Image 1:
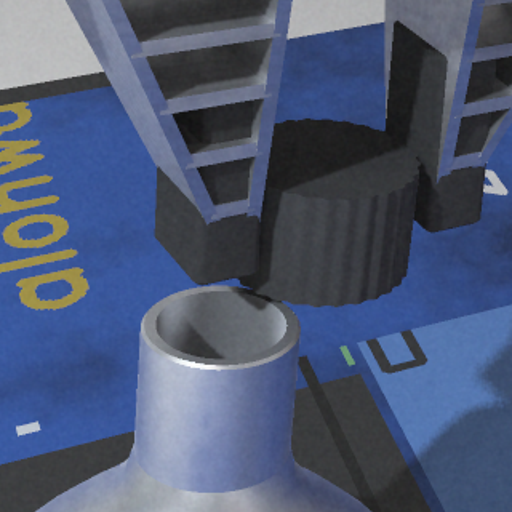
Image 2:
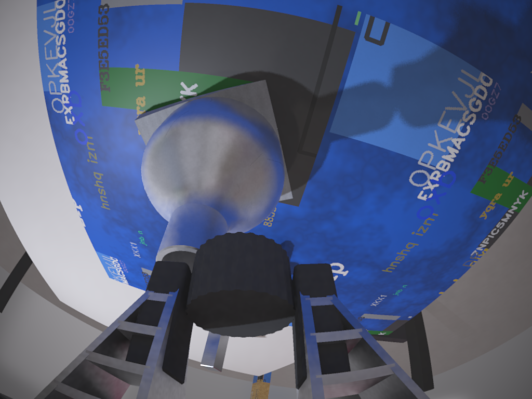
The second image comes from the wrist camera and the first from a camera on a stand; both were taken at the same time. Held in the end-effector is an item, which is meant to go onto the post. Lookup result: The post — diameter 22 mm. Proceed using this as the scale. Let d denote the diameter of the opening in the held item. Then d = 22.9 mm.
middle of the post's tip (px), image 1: [221, 324]
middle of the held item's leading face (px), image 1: [316, 260]
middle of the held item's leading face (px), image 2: [241, 265]
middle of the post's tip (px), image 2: [188, 269]
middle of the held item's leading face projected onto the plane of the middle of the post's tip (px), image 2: [242, 257]
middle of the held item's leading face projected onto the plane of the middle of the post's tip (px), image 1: [315, 277]
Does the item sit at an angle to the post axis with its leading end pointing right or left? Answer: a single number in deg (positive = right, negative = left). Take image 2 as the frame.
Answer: -1.1
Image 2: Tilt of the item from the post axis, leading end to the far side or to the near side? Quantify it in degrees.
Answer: 0.5° to the far side
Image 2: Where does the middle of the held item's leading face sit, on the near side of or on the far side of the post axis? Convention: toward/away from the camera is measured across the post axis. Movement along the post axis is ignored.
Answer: near side
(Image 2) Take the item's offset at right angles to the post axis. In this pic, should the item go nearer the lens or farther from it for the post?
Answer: Farther
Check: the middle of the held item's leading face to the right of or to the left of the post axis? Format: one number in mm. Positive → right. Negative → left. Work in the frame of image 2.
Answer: 15.8
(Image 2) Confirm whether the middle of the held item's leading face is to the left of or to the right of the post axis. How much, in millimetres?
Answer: 15.8 mm right
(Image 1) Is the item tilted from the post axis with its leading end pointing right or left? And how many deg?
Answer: 1.0° left
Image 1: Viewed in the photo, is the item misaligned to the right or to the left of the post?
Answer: Right
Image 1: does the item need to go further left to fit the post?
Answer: yes
